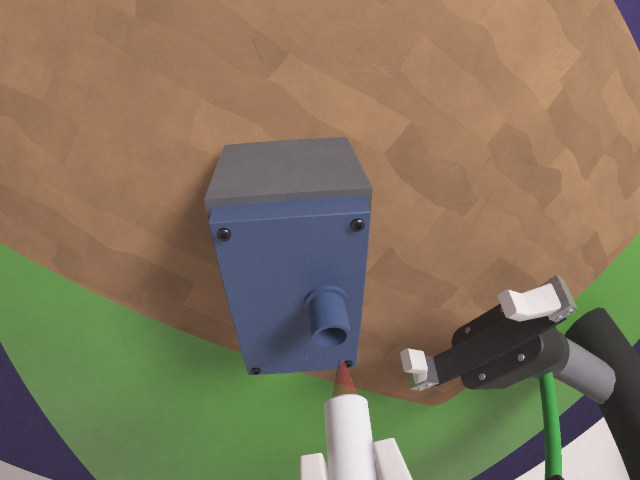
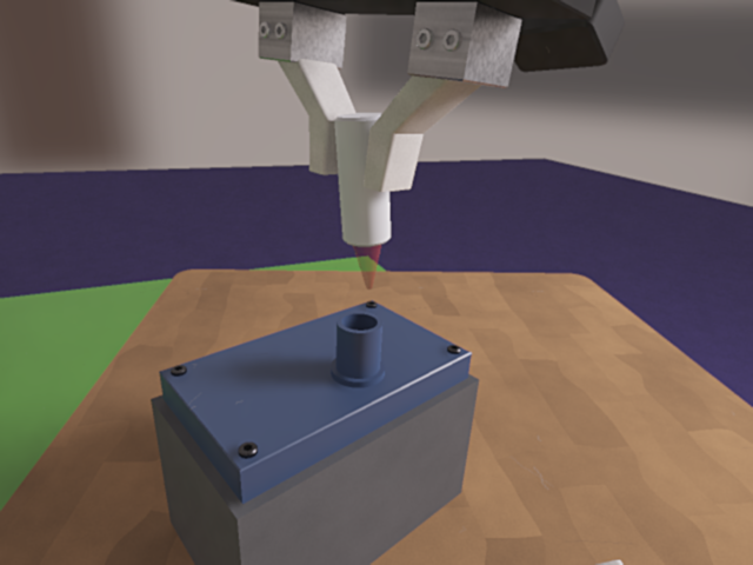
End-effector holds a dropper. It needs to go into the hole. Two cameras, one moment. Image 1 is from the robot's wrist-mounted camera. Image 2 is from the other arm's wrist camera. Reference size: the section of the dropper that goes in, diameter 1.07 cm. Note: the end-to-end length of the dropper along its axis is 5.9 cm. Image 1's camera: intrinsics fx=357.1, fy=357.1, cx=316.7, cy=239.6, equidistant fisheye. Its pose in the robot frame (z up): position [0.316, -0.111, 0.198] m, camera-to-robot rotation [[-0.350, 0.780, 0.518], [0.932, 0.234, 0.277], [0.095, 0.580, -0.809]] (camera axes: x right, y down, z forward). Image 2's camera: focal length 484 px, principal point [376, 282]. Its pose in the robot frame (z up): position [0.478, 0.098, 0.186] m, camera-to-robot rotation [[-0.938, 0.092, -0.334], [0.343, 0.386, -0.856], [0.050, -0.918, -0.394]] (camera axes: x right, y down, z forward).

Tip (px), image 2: [369, 288]
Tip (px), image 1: [341, 360]
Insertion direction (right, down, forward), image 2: [-0.05, 0.92, 0.39]
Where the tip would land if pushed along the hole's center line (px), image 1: [336, 334]
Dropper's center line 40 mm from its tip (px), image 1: [350, 455]
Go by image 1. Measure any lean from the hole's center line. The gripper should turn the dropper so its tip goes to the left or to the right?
So the tip goes to the left.
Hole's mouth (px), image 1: [331, 337]
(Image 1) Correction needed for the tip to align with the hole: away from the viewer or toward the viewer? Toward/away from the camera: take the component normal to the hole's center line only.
Away
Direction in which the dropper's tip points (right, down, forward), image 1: [-0.05, -0.65, 0.76]
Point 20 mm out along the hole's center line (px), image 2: [361, 272]
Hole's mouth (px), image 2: [359, 321]
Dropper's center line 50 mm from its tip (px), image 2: [361, 146]
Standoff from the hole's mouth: 14.0 mm
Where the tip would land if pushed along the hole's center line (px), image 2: [367, 322]
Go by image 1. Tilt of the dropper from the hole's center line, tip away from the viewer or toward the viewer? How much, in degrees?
Toward, 4 deg
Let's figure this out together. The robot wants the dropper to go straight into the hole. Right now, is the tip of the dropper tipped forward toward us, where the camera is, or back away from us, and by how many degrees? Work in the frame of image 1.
Forward toward us, 4 degrees.
